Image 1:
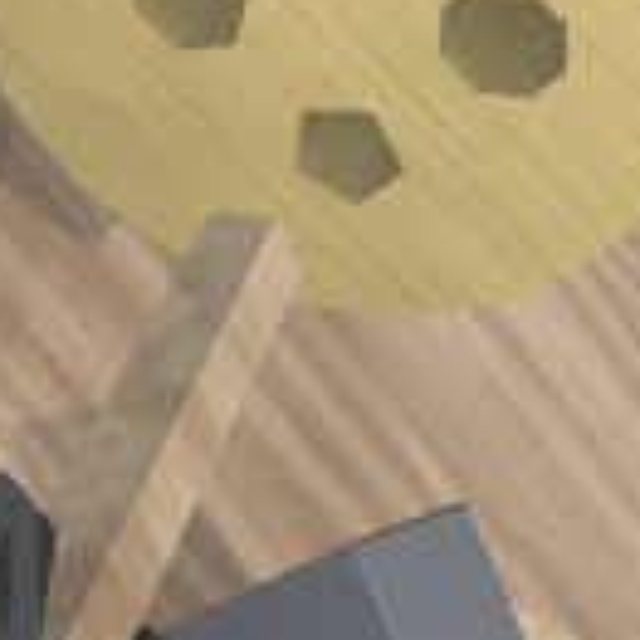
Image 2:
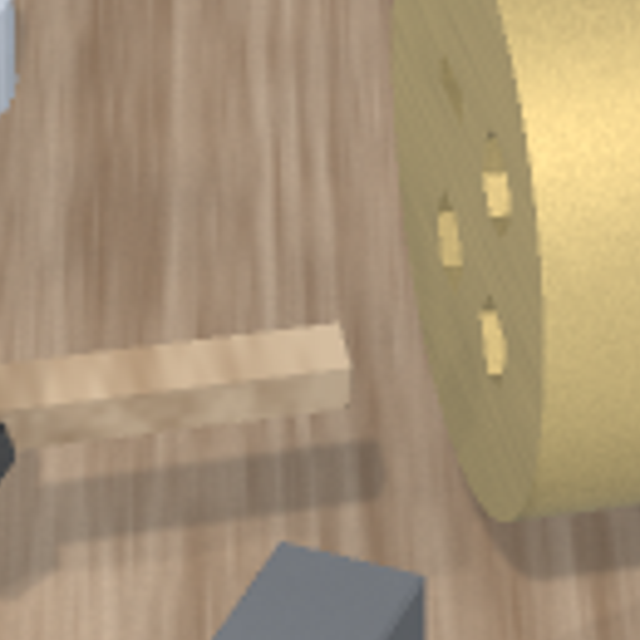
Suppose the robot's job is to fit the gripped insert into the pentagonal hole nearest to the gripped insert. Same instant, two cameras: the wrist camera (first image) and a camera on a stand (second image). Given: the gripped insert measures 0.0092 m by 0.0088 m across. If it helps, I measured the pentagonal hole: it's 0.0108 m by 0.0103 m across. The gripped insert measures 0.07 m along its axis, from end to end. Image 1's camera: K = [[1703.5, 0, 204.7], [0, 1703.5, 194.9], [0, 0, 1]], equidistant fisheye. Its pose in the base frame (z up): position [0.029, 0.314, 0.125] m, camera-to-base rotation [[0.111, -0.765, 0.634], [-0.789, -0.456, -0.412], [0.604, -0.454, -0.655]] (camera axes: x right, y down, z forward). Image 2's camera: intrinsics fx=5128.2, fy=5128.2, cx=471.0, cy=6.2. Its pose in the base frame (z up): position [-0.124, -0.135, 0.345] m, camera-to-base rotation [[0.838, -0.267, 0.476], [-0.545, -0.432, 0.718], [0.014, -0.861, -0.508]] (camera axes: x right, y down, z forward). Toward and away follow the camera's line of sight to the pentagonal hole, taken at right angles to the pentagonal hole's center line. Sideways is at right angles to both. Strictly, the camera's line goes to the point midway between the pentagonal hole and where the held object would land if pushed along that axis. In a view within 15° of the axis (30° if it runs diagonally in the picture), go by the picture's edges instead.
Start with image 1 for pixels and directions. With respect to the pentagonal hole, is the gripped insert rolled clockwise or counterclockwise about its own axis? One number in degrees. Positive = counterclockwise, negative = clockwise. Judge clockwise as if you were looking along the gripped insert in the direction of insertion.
-6
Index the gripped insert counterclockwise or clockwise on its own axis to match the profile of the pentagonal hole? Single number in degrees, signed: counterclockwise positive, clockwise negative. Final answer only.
6
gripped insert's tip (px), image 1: (248, 251)
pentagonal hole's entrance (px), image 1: (345, 154)
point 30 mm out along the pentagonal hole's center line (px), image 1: (226, 369)
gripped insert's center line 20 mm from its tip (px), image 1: (167, 412)
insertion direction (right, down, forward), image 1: [0.37, -0.57, 0.73]
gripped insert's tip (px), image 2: (342, 364)
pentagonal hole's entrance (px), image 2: (493, 342)
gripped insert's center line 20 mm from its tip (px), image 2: (160, 387)
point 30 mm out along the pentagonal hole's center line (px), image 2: (218, 376)
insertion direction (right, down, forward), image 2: [0.97, -0.11, 0.21]
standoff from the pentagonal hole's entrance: 16.0 mm
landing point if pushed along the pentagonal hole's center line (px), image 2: (487, 346)
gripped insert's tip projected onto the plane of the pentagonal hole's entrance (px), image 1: (310, 146)
